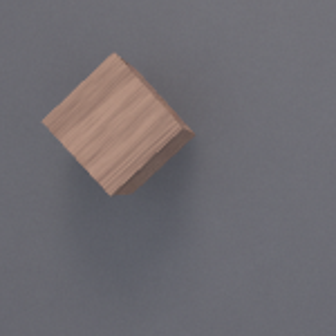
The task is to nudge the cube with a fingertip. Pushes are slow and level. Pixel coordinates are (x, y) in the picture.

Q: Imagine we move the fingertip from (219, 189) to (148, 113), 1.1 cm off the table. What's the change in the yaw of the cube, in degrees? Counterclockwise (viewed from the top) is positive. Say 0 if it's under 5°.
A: 35
